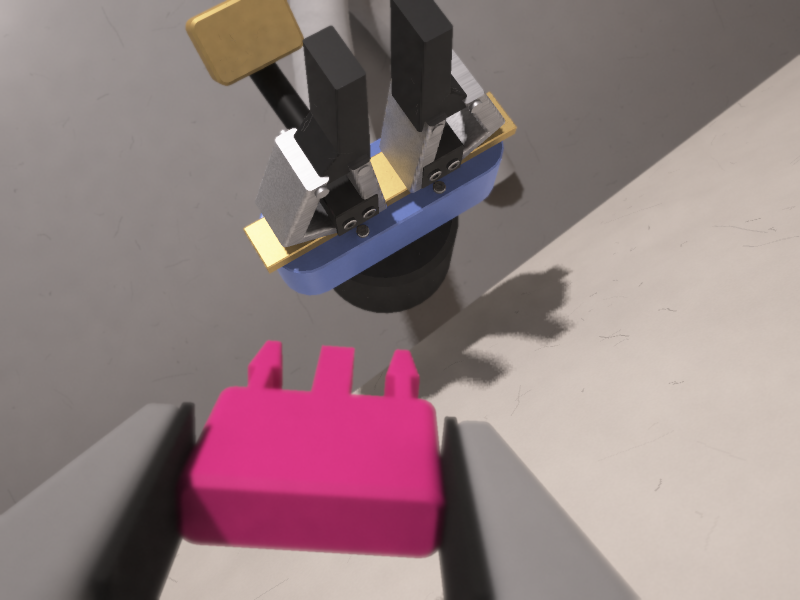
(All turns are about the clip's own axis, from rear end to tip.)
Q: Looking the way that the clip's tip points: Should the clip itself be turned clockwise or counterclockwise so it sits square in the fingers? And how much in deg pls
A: 0°
